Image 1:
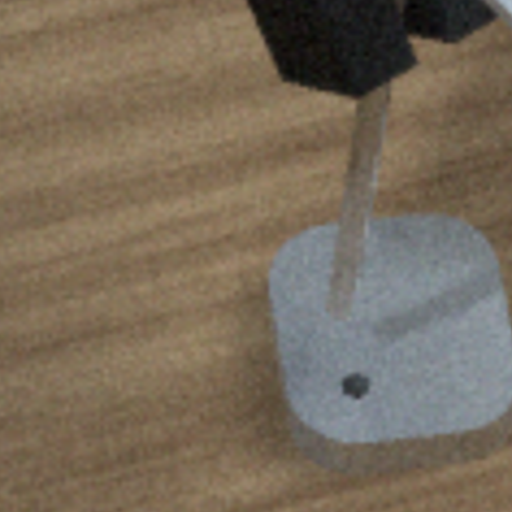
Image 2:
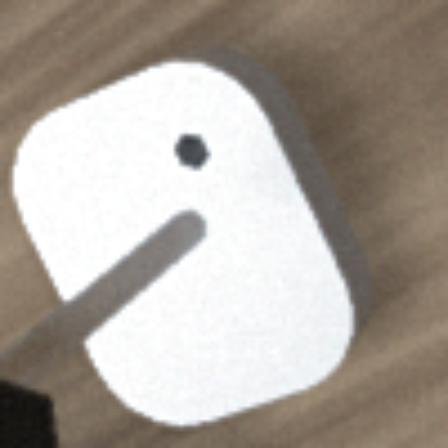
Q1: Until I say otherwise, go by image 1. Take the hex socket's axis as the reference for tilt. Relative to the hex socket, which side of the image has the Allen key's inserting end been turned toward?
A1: Left

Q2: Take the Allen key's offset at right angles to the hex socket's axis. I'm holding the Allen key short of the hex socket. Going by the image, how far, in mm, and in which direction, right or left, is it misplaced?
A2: 2.2 mm, left

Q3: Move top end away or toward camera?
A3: toward

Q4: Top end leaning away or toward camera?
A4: away

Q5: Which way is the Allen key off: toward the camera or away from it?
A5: Away from the camera, 5.1 mm.

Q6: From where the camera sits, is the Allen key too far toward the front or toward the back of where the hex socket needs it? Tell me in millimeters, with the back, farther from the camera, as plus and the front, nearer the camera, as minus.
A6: +5.1 mm

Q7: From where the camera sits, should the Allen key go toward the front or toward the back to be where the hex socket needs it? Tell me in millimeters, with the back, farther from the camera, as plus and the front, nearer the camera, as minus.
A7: -5.1 mm
